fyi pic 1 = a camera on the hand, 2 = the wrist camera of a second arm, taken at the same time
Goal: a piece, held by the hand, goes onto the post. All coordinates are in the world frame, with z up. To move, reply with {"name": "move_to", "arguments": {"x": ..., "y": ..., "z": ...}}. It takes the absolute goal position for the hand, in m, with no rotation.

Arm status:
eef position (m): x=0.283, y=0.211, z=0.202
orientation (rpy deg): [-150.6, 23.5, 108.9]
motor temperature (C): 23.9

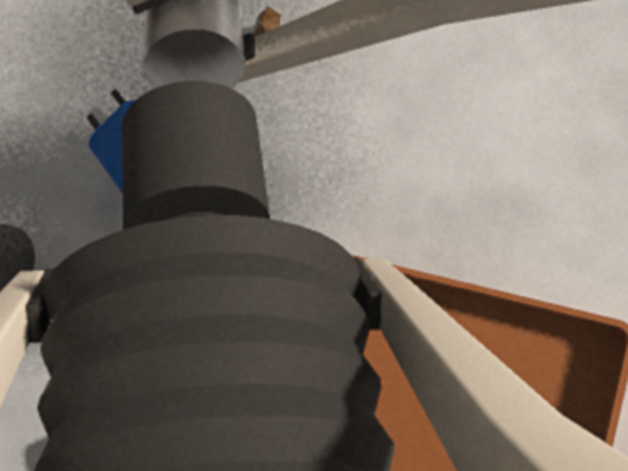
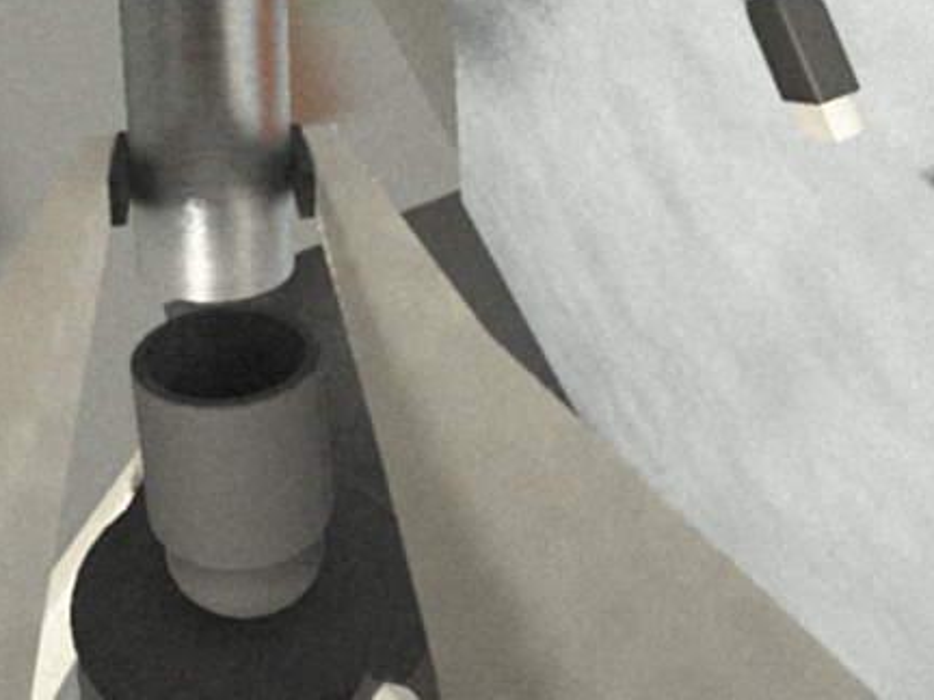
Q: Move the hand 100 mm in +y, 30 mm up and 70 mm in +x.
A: {"name": "move_to", "arguments": {"x": 0.353, "y": 0.311, "z": 0.232}}
